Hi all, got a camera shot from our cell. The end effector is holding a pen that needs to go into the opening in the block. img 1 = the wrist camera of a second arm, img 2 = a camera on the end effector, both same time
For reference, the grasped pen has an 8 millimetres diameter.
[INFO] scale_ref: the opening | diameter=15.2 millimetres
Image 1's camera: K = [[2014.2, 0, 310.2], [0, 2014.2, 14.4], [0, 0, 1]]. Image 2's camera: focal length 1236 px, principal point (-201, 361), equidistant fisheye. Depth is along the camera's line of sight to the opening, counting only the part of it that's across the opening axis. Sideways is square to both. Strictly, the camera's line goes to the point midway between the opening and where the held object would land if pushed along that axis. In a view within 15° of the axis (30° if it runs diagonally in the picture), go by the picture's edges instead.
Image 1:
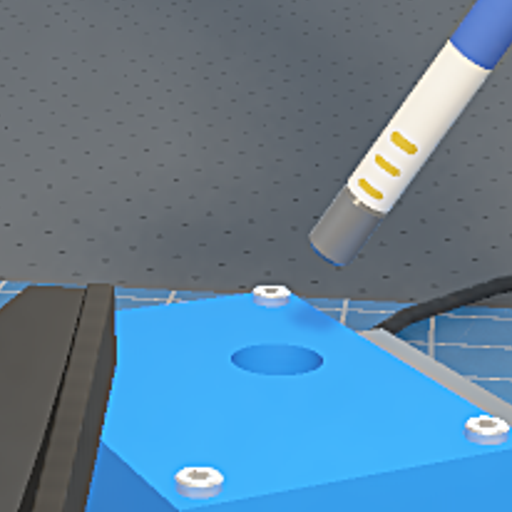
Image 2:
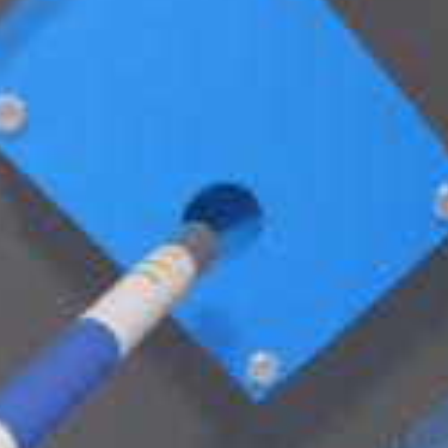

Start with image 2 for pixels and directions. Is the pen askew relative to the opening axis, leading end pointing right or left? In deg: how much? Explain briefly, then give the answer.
Leading end at (198, 243)
50 mm back along its center line: (61, 376)
If it were straight, that would be at (277, 400)
The difference has a component of 180.1 px left
At about 7.81 px/mm, that's 180.1 / 7.81 = 23.1 mm
Its tail end leans asin(23.1 / 50) = 28° that way, so its leading end points right
Answer: right, 28°

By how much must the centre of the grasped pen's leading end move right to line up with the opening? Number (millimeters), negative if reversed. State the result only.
5.3

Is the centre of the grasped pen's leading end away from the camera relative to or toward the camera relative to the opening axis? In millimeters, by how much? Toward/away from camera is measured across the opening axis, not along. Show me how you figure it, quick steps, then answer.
Image 2: leading end at (198, 243), opening at (222, 222)
Image 1: leading end at (327, 253), opening at (277, 359)
Let g be the gap along the axis, d the offset away from image 2's camera, and s the offset to the right in image 2
s ≈ -5.3 mm
In image 2 it looks 0.8 mm out along the axis: 0.43 g + 0.9 d + 0.02 s = 0.8
In image 1 it looks 16.8 mm out along the axis: 0.94 g + 0.32 d - 0.08 s = 16.8
Solving: g = 20.4 mm, d = -8.7 mm
Answer: toward, 8.7 mm
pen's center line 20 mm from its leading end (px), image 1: (397, 156)
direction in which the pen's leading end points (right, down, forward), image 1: [-0.54, 0.79, 0.29]
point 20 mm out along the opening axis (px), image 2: (249, 268)
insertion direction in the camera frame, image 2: [0.08, -0.47, 0.88]
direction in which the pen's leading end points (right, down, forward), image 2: [0.60, -0.41, 0.68]
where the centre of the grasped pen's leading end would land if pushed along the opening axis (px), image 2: (174, 197)
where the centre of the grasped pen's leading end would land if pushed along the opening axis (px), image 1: (322, 376)

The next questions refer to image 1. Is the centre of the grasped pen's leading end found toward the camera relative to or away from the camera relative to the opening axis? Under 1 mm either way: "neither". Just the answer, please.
toward

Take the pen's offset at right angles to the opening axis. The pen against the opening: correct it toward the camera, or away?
away

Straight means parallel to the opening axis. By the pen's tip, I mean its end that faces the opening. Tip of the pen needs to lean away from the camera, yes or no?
No

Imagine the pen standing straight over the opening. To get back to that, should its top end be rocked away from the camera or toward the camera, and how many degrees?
Away from the camera, 10 degrees.

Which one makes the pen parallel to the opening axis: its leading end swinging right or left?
right

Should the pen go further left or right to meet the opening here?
left

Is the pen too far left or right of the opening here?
right
